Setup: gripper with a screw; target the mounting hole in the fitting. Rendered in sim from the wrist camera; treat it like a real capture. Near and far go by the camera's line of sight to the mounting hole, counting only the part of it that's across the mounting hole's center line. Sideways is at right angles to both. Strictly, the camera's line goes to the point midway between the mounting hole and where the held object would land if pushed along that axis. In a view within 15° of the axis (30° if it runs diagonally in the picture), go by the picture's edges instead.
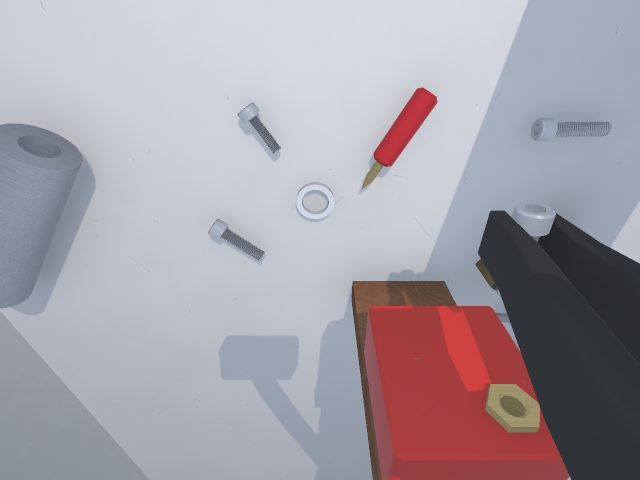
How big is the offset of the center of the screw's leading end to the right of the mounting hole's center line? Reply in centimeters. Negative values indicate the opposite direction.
-1.6

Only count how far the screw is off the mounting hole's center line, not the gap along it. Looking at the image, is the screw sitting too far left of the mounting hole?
Yes

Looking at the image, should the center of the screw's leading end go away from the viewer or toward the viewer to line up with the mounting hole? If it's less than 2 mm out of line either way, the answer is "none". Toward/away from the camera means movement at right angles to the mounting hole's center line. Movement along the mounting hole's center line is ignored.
Toward

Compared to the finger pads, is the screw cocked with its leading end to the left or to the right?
Right

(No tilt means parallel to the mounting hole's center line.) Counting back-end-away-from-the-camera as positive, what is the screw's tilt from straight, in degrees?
-2 degrees

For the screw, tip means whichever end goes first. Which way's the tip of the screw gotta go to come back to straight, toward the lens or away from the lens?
Toward

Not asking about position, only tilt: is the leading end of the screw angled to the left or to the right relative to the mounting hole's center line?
Right

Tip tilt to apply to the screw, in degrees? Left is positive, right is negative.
+2°

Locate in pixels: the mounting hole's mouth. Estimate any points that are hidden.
(513, 404)

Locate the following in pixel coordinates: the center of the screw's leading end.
(507, 295)

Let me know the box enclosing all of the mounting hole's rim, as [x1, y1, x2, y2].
[501, 394, 526, 414]

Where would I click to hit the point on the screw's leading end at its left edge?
(497, 291)

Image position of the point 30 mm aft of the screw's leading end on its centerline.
(527, 231)

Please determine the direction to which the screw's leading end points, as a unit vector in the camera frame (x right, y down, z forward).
[0.05, 0.85, 0.52]

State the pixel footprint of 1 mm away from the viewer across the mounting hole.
2.0

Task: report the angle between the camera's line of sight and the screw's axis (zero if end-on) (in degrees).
53°

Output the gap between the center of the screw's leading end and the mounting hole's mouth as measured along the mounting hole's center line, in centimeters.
3.1 cm

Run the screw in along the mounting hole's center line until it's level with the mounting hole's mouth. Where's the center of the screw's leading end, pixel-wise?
(486, 348)

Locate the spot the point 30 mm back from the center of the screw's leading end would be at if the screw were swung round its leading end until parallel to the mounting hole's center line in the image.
(531, 231)
